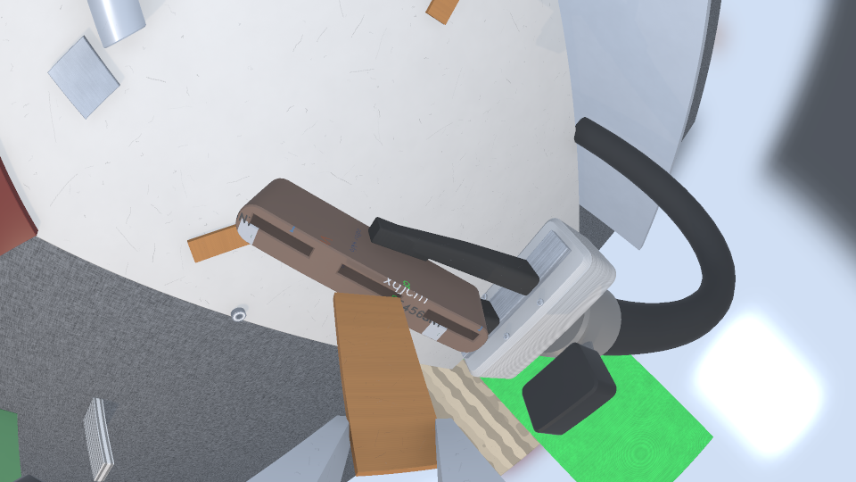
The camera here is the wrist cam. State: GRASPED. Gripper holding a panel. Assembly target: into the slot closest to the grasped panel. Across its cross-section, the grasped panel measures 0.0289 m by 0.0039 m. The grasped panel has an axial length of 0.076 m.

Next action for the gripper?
Swing the panel's rear end 15 degrees left and 4 degrees toward the camera, pivoting on its tip. Turn it 16 degrees clockwise, as seen from its rear end. Shift the panel 2.1 mm toward the camera. Then guide it straight in.

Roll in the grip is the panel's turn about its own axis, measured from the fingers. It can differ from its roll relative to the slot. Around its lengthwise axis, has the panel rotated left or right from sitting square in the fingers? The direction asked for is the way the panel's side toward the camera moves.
right

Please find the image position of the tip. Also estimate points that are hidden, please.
(366, 298)

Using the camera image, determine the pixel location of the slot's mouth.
(369, 285)

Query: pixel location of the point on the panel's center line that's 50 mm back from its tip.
(387, 399)

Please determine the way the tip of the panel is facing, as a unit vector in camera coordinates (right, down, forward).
[-0.24, -0.56, 0.79]

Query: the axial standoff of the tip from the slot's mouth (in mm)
6.9 mm

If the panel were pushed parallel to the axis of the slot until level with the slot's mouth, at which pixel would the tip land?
(368, 288)
